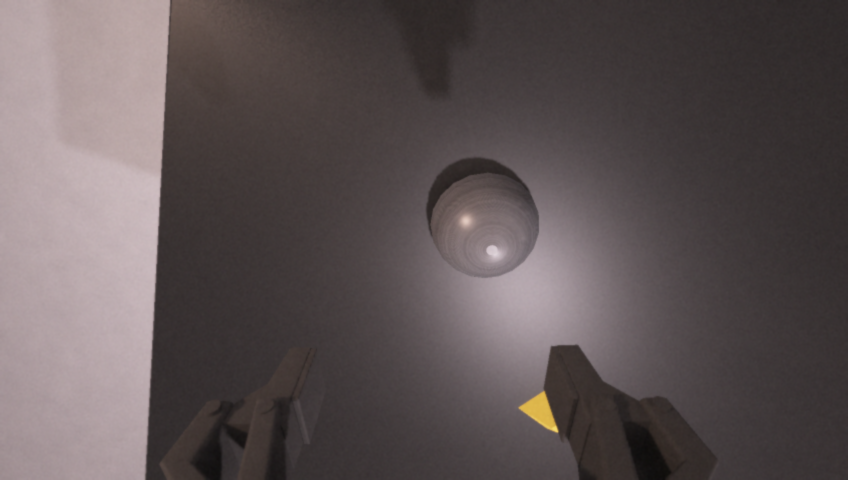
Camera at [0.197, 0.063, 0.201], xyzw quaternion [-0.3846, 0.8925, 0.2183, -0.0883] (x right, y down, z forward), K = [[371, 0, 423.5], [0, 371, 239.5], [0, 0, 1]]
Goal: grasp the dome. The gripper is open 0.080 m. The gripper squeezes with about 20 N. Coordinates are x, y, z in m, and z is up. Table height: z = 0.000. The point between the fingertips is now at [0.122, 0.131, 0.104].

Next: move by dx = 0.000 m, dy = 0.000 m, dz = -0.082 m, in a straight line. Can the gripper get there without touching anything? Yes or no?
No
